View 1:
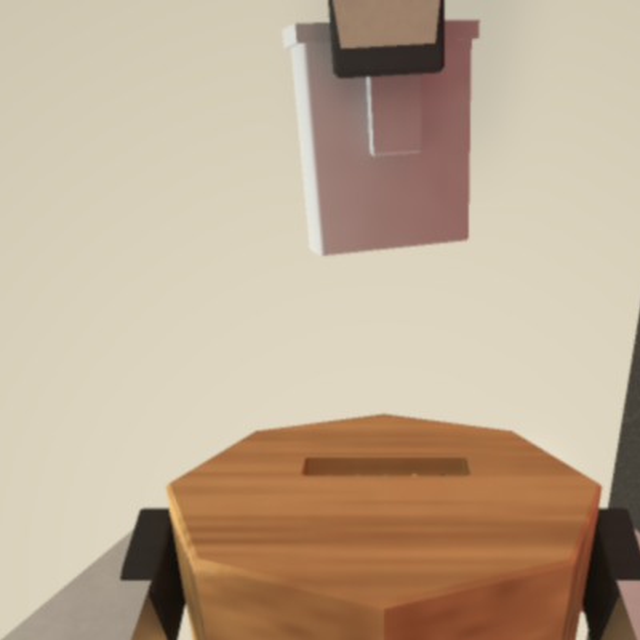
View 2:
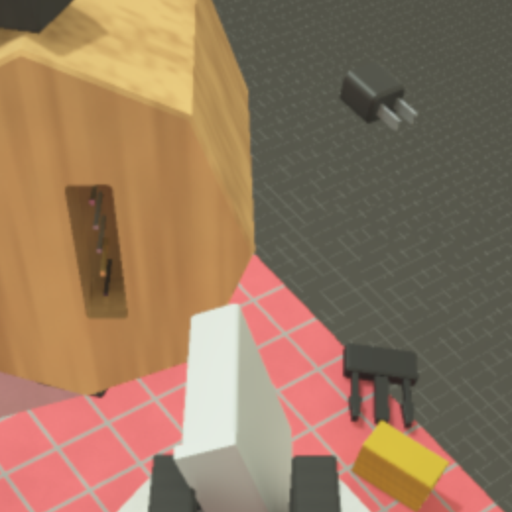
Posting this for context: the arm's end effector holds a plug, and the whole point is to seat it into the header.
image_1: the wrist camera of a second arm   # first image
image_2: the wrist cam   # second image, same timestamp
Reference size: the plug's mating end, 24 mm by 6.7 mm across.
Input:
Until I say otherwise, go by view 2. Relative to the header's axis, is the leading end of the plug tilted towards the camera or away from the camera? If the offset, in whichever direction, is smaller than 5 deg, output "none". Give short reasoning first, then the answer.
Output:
Leading end at (244, 376)
20 mm back along its center line: (243, 480)
If it were straight, that would be at (247, 485)
The difference has a component of 4.7 px towards the camera
At about 5.25 px/mm, that's 4.7 / 5.25 = 0.9 mm
Its tail end leans asin(0.9 / 20) = 3° that way, so its leading end points away from the camera
Final answer: none

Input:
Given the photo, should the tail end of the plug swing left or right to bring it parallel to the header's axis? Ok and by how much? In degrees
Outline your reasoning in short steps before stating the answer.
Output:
Leading end at (244, 376)
20 mm back along its center line: (243, 480)
If it were straight, that would be at (247, 485)
The difference has a component of 5.0 px left
At about 7.95 px/mm, that's 5.0 / 7.95 = 0.6 mm
Its tail end leans asin(0.6 / 20) = 2° that way, so its leading end points right
Final answer: 2 deg right

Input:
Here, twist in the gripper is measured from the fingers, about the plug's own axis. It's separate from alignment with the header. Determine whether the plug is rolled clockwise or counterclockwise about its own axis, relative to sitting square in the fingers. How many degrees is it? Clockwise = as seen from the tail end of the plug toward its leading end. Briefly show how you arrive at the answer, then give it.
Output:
Across its leading end, its midline runs from (221, 382) to (267, 370)
Square in the fingers, that would run from (220, 376) to (268, 376)
So it's rolled about 20° counterclockwise
Final answer: 20 deg counterclockwise

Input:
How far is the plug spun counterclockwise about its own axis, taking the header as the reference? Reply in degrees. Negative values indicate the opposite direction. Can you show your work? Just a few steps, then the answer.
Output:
Across its leading end, its midline runs from (221, 382) to (267, 370)
Matched to the header, that would run from (220, 376) to (268, 376)
So it's rolled about 20° counterclockwise
Final answer: 20
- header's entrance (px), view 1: (385, 466)
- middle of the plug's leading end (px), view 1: (390, 245)
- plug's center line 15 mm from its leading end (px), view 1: (385, 131)
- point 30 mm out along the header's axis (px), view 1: (386, 242)
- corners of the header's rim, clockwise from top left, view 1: (305, 457), (466, 457), (471, 475), (300, 475)
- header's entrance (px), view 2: (98, 256)
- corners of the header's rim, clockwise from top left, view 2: (63, 185), (112, 184), (128, 318), (86, 319)
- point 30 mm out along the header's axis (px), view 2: (81, 389)
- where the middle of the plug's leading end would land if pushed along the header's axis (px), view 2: (241, 258)
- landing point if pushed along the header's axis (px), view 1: (389, 416)

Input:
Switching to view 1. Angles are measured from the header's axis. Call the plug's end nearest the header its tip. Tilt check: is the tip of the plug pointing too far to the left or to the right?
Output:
right

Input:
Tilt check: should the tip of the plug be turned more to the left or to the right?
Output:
left
